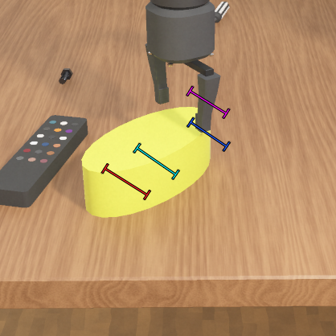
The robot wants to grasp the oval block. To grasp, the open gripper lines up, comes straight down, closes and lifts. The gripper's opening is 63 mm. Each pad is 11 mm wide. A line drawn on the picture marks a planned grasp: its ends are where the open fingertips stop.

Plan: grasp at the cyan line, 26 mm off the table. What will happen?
A finger hits the oval block on the way in.
